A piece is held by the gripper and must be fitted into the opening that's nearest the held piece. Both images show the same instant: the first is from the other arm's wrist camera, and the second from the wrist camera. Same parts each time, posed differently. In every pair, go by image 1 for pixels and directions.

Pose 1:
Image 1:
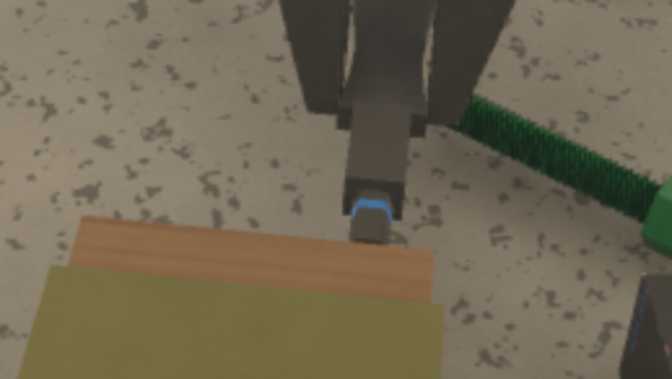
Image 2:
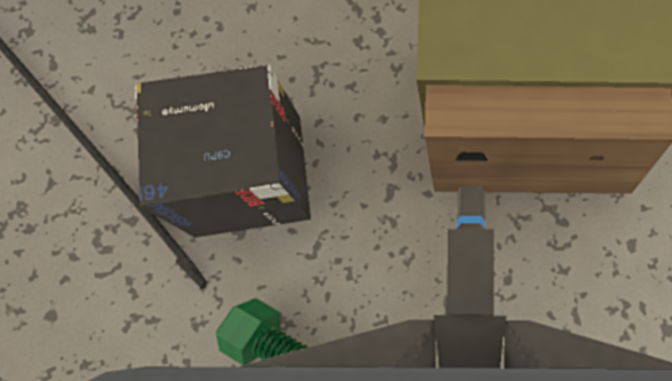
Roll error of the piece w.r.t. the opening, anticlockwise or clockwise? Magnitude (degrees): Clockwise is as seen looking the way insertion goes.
0°
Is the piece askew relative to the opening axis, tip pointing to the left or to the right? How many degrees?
0°
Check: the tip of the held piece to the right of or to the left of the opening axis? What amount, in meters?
0.0000 m
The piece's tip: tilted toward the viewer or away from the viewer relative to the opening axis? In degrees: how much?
0°
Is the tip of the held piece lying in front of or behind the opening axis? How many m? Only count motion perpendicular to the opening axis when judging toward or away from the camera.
0.0000 m

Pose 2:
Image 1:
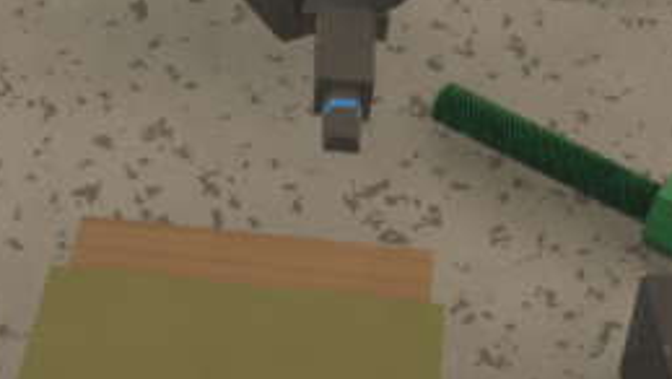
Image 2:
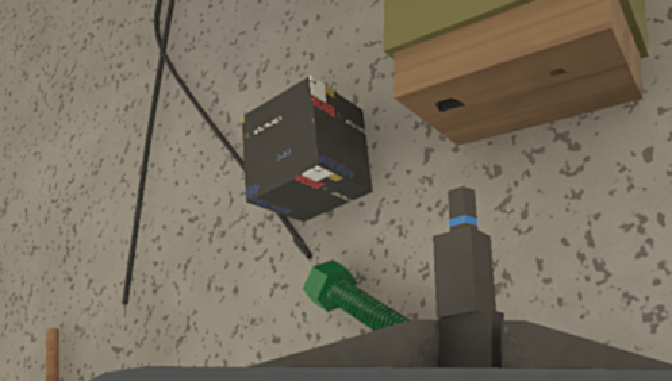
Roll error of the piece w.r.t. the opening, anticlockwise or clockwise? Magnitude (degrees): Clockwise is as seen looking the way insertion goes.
anticlockwise, 3°
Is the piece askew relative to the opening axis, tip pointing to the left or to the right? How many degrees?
right, 4°
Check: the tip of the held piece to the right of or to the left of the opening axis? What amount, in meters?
left, 0.0057 m
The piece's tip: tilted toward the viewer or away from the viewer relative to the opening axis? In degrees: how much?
away, 2°
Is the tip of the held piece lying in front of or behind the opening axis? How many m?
in front, 0.0045 m

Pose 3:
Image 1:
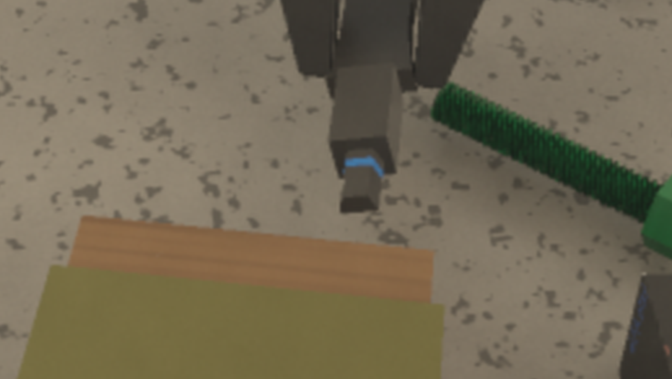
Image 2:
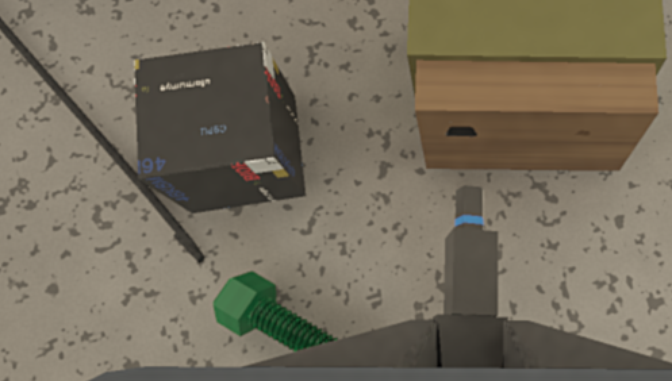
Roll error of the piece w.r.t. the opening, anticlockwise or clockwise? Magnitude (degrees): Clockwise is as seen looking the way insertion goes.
clockwise, 15°
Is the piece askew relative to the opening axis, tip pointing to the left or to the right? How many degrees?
0°
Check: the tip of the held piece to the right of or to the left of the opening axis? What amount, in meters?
left, 0.0024 m
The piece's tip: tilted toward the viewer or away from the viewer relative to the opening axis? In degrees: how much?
0°
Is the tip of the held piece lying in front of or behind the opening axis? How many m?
in front, 0.0019 m

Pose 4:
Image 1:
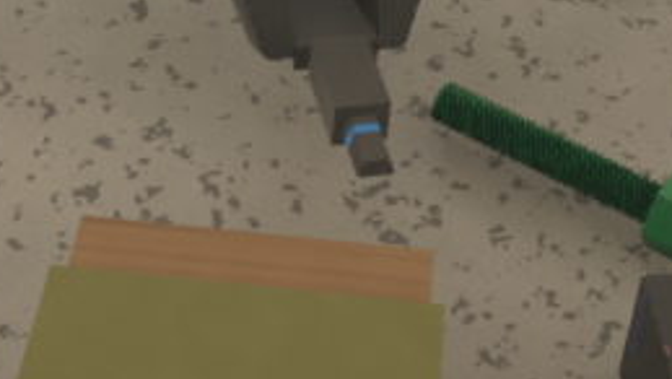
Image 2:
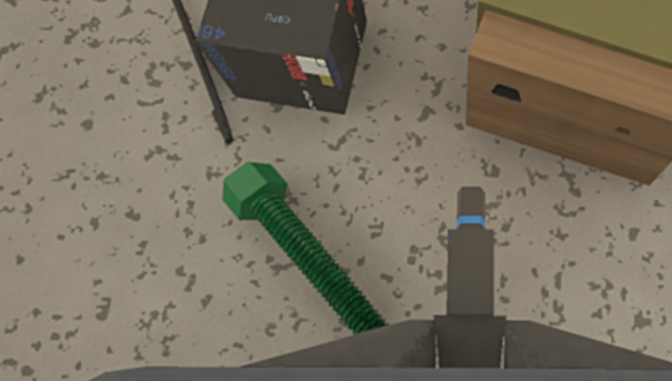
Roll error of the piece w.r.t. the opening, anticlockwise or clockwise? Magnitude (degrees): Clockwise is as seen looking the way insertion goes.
anticlockwise, 1°
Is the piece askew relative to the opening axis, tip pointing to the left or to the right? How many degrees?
right, 18°
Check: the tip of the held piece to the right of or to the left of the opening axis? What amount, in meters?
0.0000 m
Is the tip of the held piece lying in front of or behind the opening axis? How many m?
0.0000 m

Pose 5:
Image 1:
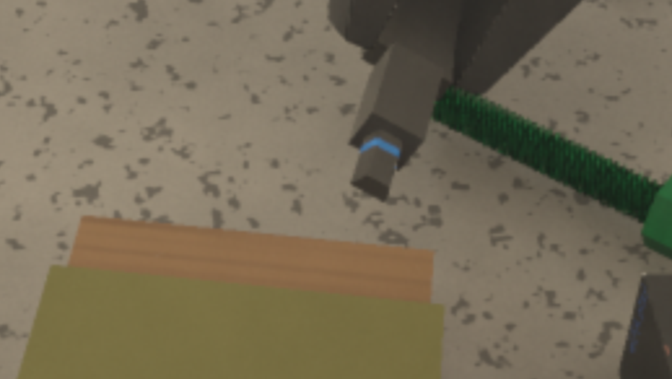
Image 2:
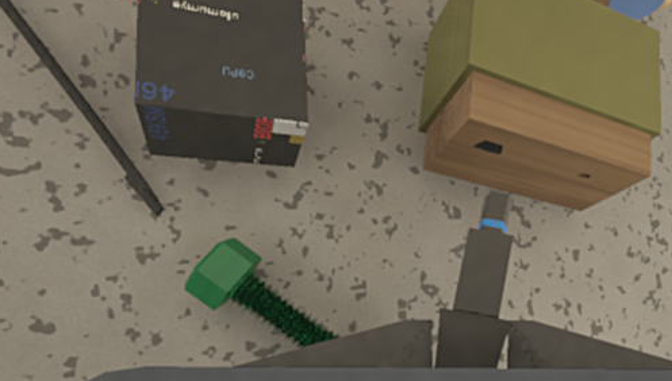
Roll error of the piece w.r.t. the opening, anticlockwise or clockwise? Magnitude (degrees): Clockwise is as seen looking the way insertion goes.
anticlockwise, 25°
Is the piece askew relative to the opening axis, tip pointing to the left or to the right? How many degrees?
left, 7°
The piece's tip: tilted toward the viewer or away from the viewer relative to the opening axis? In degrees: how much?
0°
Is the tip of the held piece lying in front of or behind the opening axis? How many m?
in front, 0.0058 m

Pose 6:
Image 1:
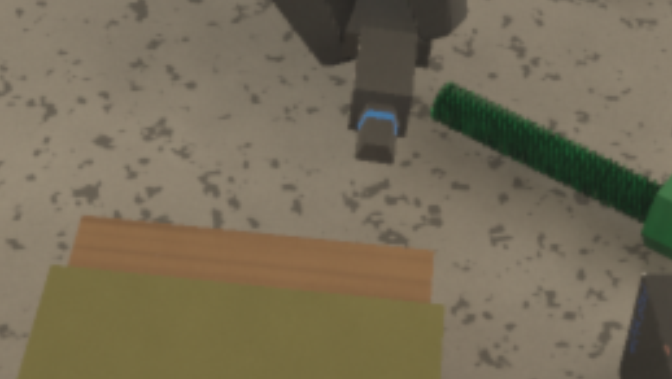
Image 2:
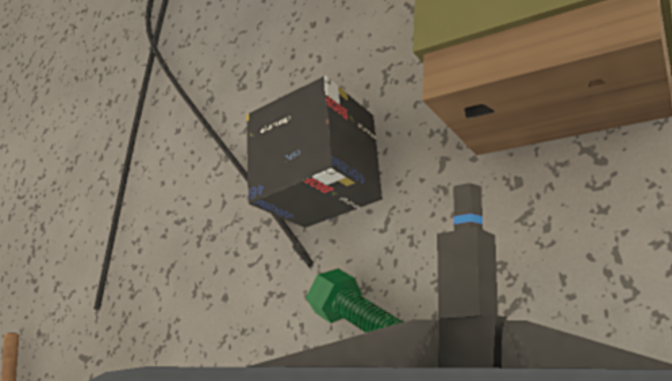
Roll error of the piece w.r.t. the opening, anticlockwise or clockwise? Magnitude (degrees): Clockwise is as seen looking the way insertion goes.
anticlockwise, 3°
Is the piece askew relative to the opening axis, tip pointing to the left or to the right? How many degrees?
0°
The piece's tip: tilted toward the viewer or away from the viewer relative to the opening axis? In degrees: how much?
toward, 5°
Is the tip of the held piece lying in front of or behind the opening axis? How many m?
in front, 0.0063 m
